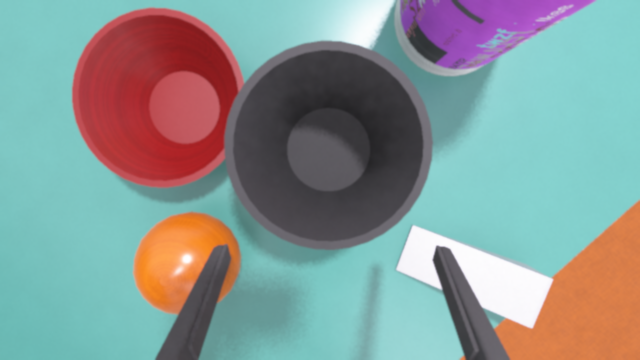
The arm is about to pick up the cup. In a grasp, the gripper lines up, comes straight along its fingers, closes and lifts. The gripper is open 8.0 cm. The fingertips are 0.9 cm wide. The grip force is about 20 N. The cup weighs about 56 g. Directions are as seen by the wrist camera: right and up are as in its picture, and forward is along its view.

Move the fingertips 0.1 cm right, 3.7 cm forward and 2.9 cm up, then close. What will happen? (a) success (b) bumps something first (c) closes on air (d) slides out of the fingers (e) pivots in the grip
a

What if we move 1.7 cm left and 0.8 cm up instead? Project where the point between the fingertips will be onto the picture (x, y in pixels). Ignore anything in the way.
[287, 232]

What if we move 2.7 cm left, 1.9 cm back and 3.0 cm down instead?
[252, 355]

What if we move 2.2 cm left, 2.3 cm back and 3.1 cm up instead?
[263, 171]

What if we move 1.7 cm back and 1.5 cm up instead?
[332, 217]

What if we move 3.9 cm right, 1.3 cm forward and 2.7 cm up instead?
[420, 183]

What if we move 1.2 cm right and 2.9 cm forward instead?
[353, 238]

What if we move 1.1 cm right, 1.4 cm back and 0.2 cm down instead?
[364, 265]

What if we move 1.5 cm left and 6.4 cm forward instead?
[301, 227]
